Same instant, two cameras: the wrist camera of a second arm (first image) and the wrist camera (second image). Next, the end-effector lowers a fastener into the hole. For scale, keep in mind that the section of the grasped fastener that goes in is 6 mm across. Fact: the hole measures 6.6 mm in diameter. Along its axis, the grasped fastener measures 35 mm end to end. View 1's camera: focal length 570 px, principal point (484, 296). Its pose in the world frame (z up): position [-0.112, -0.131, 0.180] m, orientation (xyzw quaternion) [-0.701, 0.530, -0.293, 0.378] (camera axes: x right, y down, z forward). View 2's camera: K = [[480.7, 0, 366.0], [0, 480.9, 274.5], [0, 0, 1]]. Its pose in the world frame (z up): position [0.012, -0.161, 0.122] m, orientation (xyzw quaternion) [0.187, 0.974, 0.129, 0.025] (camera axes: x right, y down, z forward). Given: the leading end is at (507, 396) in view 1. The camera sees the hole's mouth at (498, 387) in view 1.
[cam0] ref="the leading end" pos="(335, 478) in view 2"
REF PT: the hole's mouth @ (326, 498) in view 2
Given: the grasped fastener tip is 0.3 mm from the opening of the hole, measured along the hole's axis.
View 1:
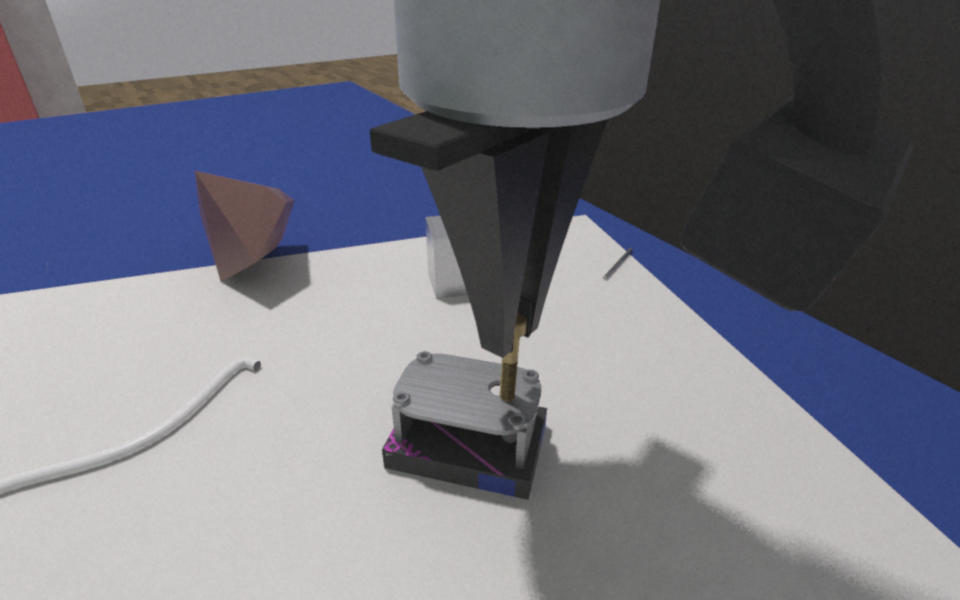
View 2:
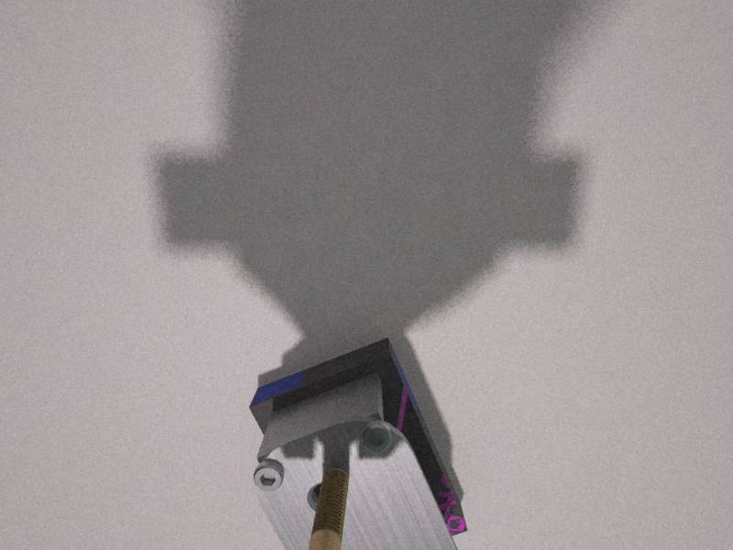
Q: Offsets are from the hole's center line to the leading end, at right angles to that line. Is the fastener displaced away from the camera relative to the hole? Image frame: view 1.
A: No

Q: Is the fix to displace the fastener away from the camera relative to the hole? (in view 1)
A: Yes

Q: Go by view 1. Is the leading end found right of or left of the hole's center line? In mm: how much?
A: 3.2 mm right

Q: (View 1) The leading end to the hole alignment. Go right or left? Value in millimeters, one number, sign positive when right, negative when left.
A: -3.2

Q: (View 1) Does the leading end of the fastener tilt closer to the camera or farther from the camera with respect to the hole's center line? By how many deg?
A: 2 degrees closer

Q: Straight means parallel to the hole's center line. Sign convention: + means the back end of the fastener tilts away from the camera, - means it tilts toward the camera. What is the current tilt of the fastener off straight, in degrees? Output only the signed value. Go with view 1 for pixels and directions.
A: +2
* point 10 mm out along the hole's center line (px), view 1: (499, 367)
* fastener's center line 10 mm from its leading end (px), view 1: (508, 375)
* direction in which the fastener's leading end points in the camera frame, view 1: [-0.04, 0.86, 0.51]
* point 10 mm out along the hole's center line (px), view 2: (322, 533)
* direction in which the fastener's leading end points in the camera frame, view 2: [0.05, -0.26, 0.96]
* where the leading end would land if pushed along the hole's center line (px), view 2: (336, 477)
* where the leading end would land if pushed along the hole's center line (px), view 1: (507, 396)
